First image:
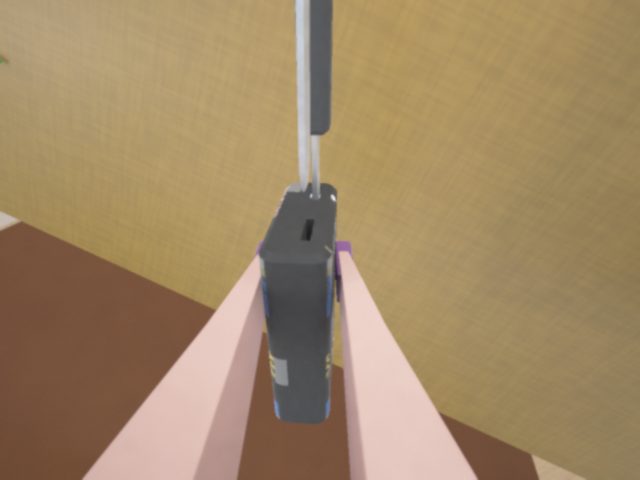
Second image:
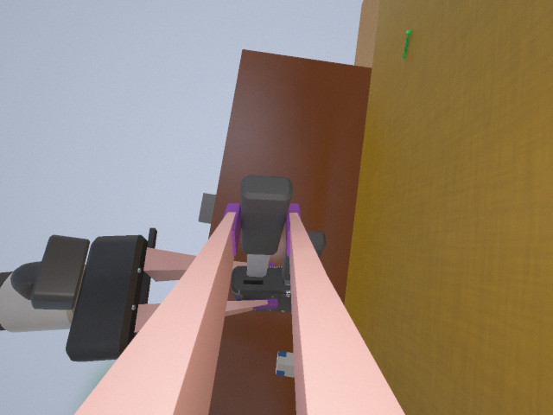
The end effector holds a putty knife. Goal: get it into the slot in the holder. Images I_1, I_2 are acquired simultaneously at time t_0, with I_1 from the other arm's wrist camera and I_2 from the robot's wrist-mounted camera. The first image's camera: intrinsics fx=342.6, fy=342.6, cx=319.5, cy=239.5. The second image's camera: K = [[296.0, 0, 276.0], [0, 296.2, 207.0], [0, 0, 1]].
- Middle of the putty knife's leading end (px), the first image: (305, 186)
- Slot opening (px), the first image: (308, 228)
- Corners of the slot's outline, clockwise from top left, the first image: (306, 218), (314, 218), (310, 240), (300, 239)
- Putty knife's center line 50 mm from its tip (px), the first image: (303, 25)
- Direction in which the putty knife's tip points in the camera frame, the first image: [-0.01, 0.89, 0.46]
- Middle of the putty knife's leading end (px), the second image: (256, 276)
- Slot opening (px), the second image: (253, 282)
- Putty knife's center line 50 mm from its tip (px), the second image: (258, 257)
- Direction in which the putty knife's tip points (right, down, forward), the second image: [-0.09, 0.48, 0.87]
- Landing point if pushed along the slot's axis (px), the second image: (256, 281)
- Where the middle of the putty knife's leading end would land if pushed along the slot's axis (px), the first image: (306, 225)
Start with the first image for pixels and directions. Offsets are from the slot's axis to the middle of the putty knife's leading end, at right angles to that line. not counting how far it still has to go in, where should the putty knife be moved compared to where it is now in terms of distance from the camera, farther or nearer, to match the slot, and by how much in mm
nearer, 2.9 mm
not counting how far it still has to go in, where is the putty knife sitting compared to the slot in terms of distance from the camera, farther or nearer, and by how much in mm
farther, 2.9 mm
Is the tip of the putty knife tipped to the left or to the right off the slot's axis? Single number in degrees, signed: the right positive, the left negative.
-1
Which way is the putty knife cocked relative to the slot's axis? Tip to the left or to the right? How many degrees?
Left, 1 degree
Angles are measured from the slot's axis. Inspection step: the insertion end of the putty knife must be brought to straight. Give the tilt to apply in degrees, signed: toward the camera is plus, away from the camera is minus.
-3°
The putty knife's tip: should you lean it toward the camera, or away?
away
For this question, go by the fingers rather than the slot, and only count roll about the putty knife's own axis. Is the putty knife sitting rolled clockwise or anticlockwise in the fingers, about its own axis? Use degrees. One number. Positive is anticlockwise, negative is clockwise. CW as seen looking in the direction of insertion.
0
